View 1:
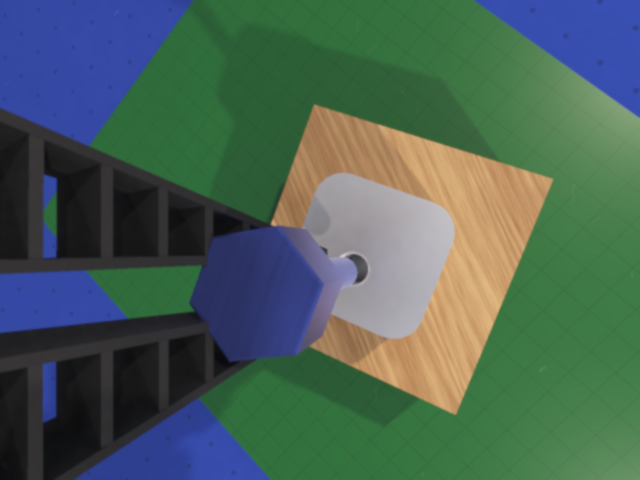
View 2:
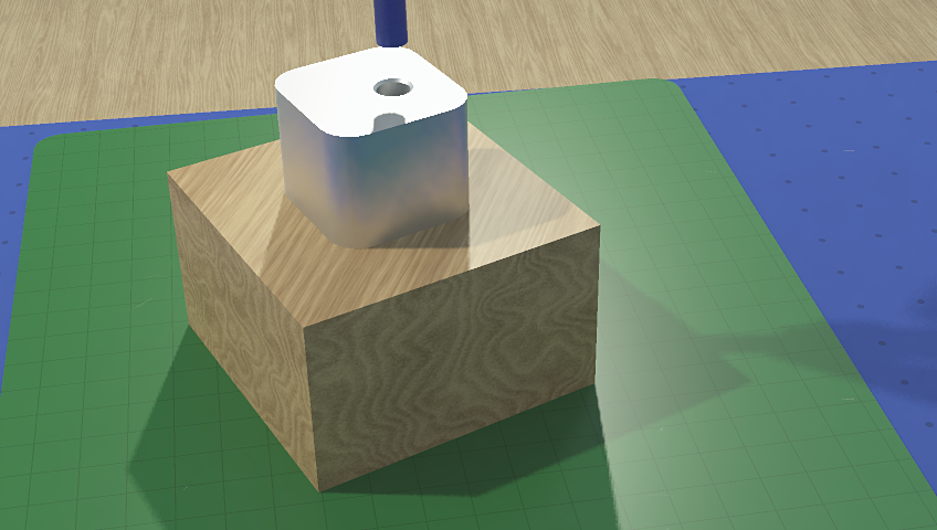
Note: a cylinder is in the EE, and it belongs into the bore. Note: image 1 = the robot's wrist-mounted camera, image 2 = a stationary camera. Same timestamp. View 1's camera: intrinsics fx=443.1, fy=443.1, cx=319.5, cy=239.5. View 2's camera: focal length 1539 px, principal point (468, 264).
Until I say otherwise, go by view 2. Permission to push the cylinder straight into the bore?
Yes. It's lined up and straight, so push it straight in.
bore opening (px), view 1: (352, 269)
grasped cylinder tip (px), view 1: (342, 272)
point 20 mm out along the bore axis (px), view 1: (341, 272)
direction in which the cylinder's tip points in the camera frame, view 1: [0.26, 0.02, 0.97]
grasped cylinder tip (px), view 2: (392, 41)
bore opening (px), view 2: (393, 87)
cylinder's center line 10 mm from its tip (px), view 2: (390, 14)
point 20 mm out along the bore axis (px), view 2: (390, 34)
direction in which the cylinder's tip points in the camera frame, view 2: [0.03, 0.83, 0.55]
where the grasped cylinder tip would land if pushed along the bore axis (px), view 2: (394, 87)
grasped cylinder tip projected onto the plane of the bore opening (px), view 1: (351, 269)
